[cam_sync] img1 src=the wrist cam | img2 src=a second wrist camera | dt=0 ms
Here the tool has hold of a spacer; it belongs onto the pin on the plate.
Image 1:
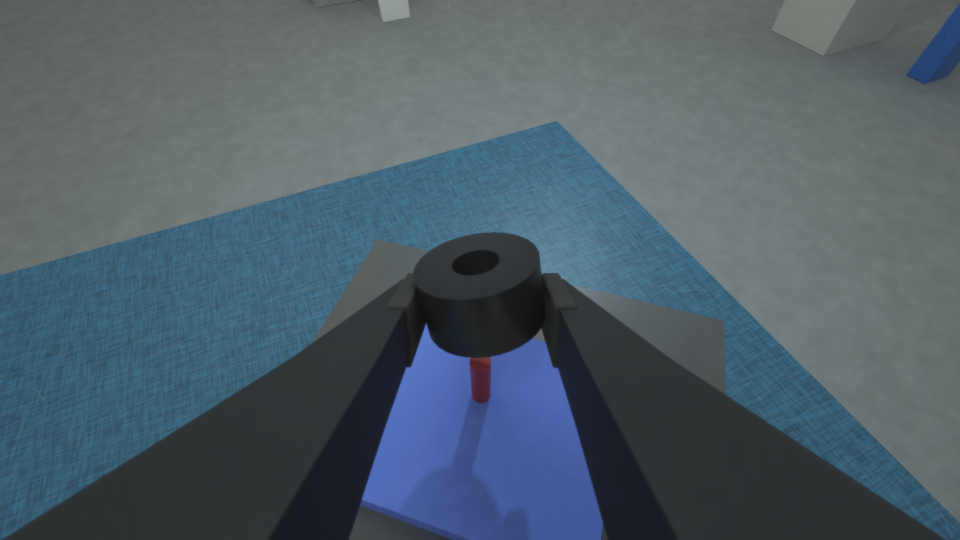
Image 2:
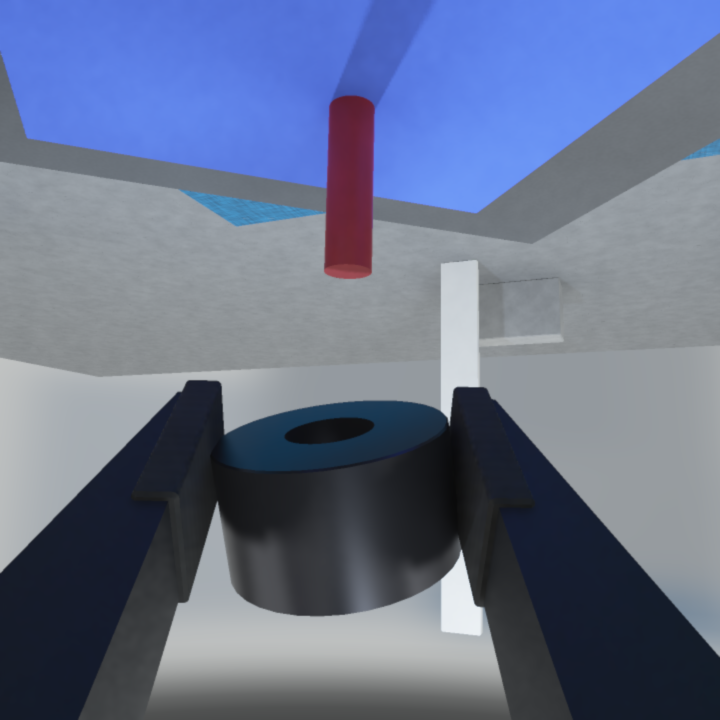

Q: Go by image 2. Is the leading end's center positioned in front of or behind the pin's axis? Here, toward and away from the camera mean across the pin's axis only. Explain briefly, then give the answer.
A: Image 2: leading end at [329, 430], pin at [347, 271]
Image 1: leading end at [486, 317], pin at [480, 360]
Let g be the gap along the axis, d the offset away from image 2's camera, and s the offset to the right in image 2
s ≈ -2.3 mm
In image 2 it looks 24.3 mm out along the axis: 0.95 g + 0.3 d = 24.3
In image 1 it looks 13.2 mm out along the axis: 0.47 g + 0.88 d + 0.03 s = 13.2
Solving: g = 25.0 mm, d = 1.7 mm
Answer: behind
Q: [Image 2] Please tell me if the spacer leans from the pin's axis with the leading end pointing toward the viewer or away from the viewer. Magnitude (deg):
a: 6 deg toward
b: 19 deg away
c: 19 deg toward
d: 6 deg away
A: c
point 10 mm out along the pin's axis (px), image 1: [479, 346]
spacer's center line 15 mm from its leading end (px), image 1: [478, 277]
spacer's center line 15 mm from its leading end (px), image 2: [341, 521]
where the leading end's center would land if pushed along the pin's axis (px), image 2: [333, 274]
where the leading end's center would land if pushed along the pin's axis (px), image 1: [486, 356]
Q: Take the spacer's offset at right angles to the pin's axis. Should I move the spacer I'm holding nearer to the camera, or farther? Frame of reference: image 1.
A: I should move it nearer.
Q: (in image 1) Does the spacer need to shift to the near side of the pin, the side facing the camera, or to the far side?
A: near
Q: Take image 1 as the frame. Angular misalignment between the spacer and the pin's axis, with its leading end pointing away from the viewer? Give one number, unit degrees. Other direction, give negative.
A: -19
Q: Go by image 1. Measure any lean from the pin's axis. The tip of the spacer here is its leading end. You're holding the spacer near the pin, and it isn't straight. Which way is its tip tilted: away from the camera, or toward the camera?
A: toward
